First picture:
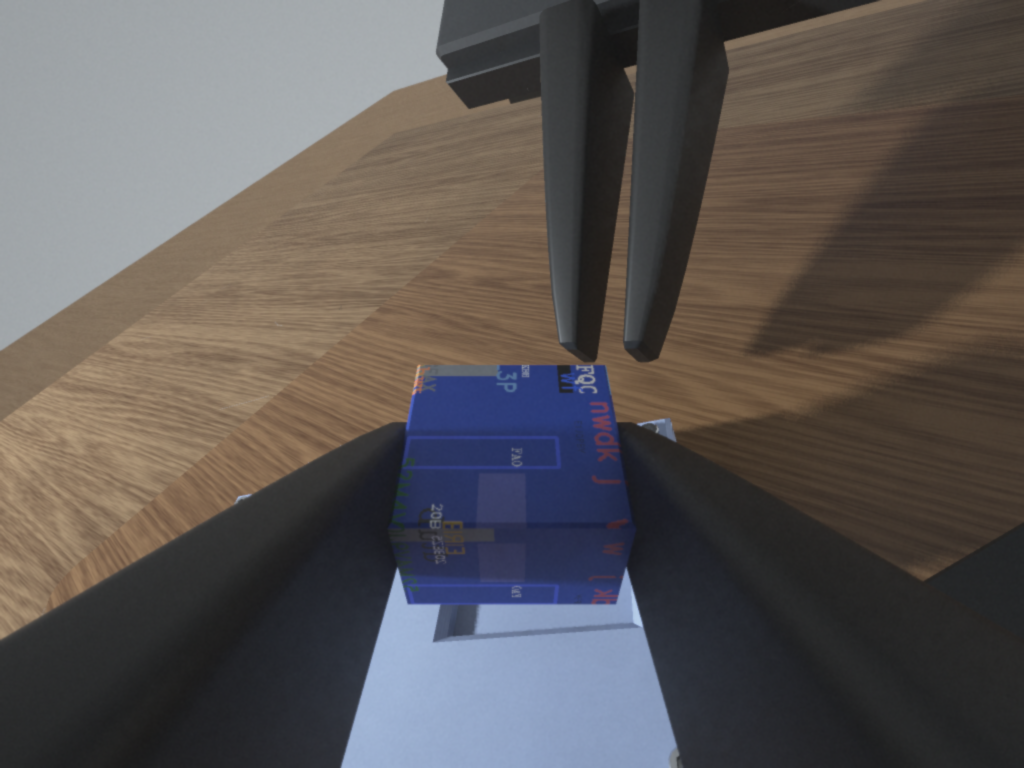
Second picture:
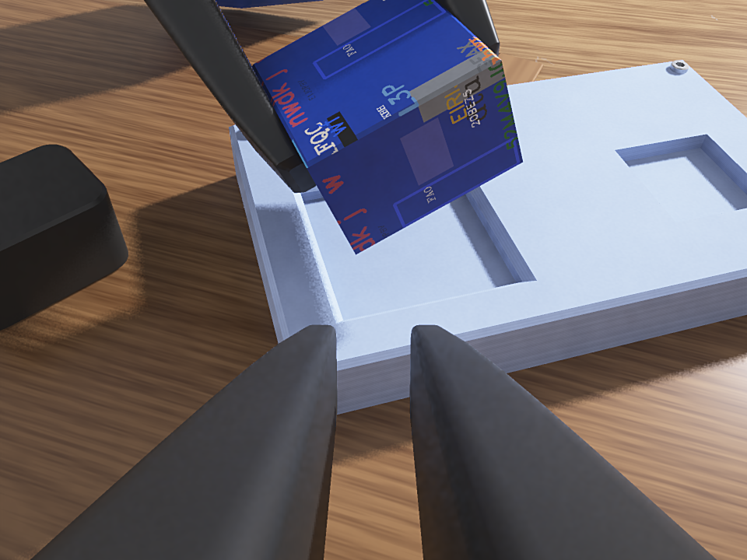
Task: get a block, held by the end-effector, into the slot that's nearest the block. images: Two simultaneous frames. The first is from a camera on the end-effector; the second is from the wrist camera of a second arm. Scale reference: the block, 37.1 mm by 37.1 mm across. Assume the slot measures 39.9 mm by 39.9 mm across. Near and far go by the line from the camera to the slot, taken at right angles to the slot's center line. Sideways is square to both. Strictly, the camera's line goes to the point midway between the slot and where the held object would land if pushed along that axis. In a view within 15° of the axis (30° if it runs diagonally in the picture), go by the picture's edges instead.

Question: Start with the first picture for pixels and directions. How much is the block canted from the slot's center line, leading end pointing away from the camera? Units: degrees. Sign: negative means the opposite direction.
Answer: 12

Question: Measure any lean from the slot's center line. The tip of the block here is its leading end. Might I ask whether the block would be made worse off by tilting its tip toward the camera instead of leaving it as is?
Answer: No
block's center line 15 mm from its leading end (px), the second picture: (380, 104)
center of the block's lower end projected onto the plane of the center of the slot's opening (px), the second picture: (398, 213)
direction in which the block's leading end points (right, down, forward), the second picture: [0.32, 0.57, 0.76]

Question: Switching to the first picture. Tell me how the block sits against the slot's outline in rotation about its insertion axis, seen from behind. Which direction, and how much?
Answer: Counterclockwise, 5 degrees
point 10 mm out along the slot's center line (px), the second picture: (409, 195)
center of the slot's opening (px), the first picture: (538, 539)
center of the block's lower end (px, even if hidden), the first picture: (511, 517)

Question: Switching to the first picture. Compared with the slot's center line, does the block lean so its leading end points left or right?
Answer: left
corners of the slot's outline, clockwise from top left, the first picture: (471, 483), (621, 458), (631, 617), (442, 632)
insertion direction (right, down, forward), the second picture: [-0.03, 0.66, 0.75]
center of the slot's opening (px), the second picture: (406, 229)
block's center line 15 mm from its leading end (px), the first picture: (511, 471)
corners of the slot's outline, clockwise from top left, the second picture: (300, 187), (456, 161), (524, 275), (343, 314)
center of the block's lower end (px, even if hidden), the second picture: (402, 158)

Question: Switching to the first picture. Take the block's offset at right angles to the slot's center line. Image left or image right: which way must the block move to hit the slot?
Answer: Image right

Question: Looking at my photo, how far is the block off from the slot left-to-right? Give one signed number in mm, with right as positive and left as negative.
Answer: -2.5 mm

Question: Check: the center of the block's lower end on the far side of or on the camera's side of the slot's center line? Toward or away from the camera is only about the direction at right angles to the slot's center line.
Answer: camera's side

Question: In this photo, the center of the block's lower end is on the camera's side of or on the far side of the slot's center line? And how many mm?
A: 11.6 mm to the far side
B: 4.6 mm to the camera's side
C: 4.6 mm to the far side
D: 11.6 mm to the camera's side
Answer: B
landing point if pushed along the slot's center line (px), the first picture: (537, 560)
